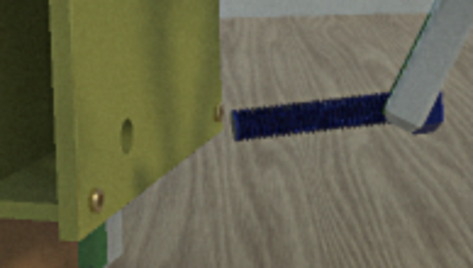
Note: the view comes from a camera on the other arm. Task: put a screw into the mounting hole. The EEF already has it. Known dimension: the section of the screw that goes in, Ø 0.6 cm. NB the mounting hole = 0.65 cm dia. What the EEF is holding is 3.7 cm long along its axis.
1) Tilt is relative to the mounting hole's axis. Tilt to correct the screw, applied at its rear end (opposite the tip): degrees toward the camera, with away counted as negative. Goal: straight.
24.2°

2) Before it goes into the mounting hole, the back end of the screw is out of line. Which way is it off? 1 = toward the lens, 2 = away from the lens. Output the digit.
2

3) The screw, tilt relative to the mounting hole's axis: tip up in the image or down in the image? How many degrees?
8.8 deg down

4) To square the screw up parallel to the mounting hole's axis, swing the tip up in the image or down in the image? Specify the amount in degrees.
8.8 deg up

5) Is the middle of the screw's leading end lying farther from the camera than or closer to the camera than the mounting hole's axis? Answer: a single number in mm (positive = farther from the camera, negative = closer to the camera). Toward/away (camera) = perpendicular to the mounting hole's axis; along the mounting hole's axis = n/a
-4

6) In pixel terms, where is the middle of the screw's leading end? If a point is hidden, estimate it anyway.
[233, 125]

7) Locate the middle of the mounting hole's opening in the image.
[127, 136]

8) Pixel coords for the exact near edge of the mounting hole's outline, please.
[120, 136]

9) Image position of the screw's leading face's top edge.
[231, 109]

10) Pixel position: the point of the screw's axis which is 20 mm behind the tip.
[344, 113]

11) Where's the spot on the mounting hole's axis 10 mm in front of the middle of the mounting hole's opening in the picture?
[179, 138]

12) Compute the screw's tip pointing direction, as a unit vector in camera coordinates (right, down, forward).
[-0.99, 0.10, -0.13]

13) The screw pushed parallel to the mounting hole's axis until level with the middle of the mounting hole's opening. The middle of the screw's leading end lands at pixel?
[120, 121]

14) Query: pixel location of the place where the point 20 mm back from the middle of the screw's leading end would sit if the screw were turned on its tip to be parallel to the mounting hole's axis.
[347, 130]

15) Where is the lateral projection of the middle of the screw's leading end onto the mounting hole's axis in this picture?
[238, 141]
